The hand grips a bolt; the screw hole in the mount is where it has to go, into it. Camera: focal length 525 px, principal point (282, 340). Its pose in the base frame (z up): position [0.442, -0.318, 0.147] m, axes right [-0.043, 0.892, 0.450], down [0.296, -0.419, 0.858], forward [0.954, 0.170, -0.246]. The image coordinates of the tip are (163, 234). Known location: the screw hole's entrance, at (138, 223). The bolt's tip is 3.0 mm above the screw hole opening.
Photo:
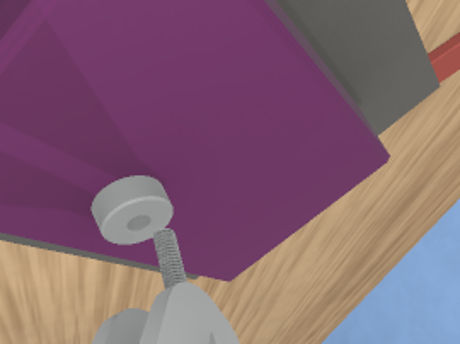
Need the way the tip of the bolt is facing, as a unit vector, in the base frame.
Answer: [0.08, 0.19, -0.98]
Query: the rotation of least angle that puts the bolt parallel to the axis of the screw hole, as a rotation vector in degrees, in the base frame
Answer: [-11, 5, 0]
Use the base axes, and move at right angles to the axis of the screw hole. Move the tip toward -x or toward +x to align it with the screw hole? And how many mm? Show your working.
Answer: Move to the right ≈ -3.0 mm, along [-0.04, 1.00, 0.00]
Move further from the camera ≈ -1.5 mm, along [1.00, 0.04, 0.00]
x: -3.0 × -0.04 + -1.5 × 1.0 = -1.4 mm
Answer: -x, 1.4 mm
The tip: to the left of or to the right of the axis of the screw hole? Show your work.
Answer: Tip at (163, 234), screw hole at (138, 223)
Gap along the axis ≈ 3.0 mm
Pushed straight in, it lands at (157, 220)
Its miss has a component of 17.5 px to the right
Scale that way ≈ 5.84 px/mm
Offset = 17.5 / 5.84 = 3.0 mm
Answer: right
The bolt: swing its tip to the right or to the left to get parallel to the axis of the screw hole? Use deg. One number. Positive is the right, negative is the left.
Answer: -10
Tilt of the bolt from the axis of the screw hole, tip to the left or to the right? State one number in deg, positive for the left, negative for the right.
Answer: -10
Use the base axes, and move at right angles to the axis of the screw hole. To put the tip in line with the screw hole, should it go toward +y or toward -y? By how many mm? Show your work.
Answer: Move to the right ≈ -3.0 mm, along [-0.04, 1.00, 0.00]
Move further from the camera ≈ -1.5 mm, along [1.00, 0.04, 0.00]
y: -3.0 × 1.0 + -1.5 × 0.04 = -3.1 mm
Answer: -y, 3.1 mm
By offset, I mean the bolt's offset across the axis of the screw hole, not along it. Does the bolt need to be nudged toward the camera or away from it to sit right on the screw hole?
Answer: Toward it
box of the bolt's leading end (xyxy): [152, 227, 175, 241]
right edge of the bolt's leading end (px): (175, 231)
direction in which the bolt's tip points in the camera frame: [-0.28, -0.89, 0.35]
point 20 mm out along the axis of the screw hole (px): (186, 322)
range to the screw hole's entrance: 9.5 cm
